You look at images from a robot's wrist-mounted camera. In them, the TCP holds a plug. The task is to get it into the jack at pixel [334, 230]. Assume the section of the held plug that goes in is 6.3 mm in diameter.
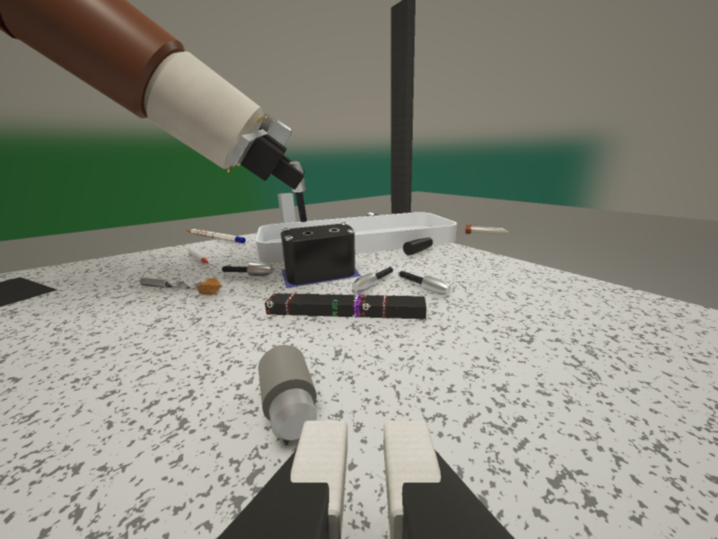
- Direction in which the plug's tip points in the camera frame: [0.03, 0.82, 0.57]
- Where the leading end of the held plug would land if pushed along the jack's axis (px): (304, 231)
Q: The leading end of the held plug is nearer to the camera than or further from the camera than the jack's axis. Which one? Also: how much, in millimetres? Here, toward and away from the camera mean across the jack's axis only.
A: Unclear from this view: somewhere between 8 mm nearer and 5 mm further. I'd look again from closer, or from another side.
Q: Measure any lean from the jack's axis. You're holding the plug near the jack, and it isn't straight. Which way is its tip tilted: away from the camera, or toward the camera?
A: away
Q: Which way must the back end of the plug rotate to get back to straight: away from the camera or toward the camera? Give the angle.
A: Away from the camera, 8°
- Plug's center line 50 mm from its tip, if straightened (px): (298, 164)
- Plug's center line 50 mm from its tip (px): (294, 166)
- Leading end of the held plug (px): (303, 221)
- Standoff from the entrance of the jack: 10 mm
